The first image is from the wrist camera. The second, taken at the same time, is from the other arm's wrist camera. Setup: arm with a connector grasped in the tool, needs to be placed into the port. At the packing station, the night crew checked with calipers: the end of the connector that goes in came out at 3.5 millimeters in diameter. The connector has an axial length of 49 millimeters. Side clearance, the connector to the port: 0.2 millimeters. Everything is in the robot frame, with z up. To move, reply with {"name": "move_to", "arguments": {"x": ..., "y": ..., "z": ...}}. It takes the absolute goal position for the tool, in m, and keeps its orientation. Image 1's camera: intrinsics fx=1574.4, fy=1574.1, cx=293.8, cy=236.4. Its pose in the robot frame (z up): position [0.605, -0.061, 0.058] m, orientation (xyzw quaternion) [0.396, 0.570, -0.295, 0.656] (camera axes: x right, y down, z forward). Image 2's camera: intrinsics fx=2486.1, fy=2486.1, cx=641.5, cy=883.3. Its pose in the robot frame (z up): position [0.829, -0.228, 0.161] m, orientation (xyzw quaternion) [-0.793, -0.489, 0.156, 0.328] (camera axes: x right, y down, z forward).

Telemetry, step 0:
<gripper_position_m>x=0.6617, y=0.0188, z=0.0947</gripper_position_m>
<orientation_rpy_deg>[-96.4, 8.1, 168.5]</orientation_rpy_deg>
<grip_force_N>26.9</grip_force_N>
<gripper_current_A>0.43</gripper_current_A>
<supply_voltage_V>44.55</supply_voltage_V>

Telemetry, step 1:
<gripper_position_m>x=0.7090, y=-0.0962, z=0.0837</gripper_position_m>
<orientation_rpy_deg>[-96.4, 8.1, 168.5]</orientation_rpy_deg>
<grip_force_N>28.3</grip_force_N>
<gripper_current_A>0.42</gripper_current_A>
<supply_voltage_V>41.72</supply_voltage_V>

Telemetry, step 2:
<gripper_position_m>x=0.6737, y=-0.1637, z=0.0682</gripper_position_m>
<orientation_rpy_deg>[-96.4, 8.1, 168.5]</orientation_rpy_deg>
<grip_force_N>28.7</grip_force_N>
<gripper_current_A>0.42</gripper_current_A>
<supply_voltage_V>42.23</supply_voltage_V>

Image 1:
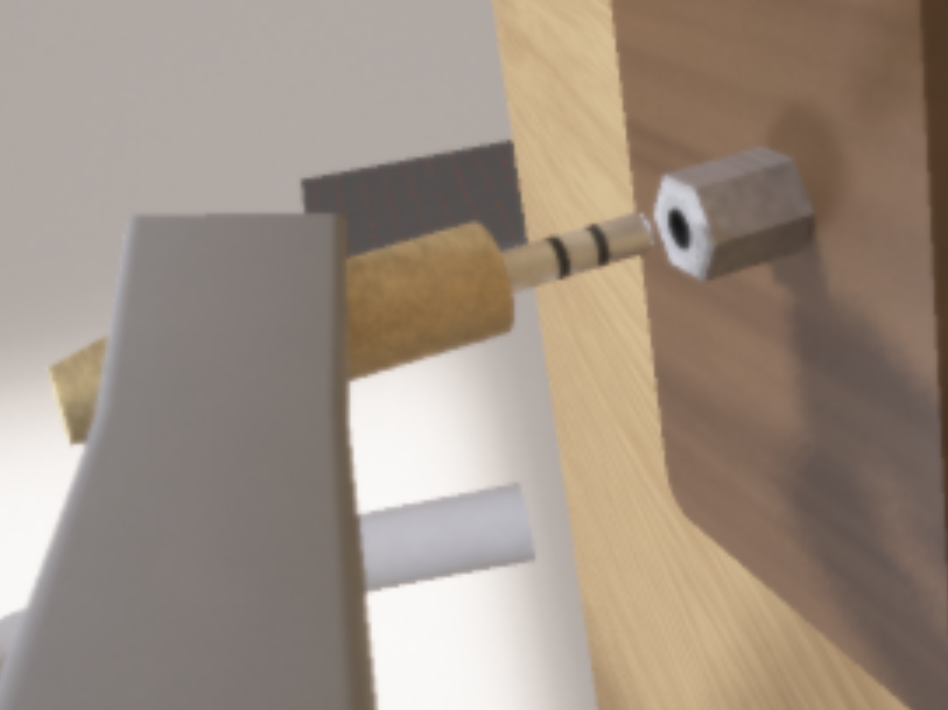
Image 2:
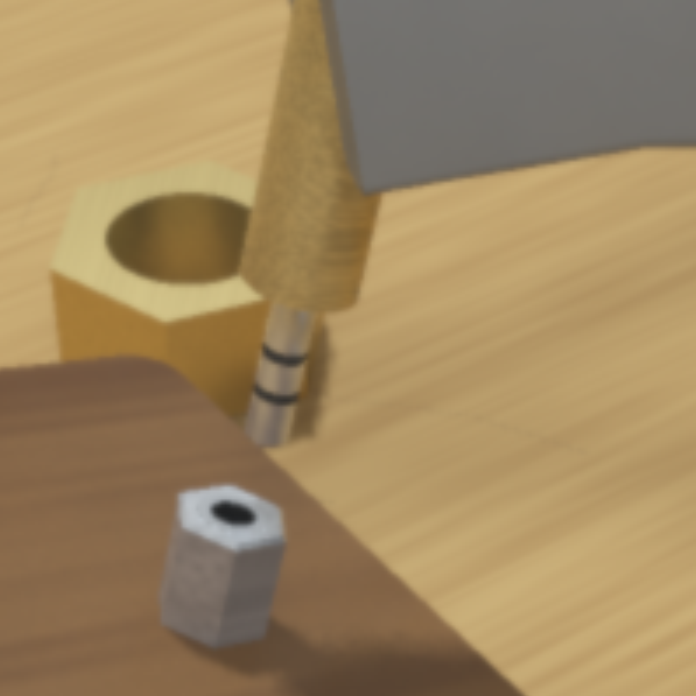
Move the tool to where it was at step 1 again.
{"name": "move_to", "arguments": {"x": 0.7090, "y": -0.0962, "z": 0.0837}}
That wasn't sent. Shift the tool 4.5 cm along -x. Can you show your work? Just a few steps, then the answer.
Now at x=0.6737, y=-0.1637, z=0.0682
Move by x=-0.0450, y=0.0000, z=0.0000
x: 0.6737 - 0.0450 = 0.6287
y: -0.1637 + 0.0000 = -0.1637
z: 0.0682 + 0.0000 = 0.0682
Answer: {"name": "move_to", "arguments": {"x": 0.6287, "y": -0.1637, "z": 0.0682}}
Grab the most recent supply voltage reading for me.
42.23 V
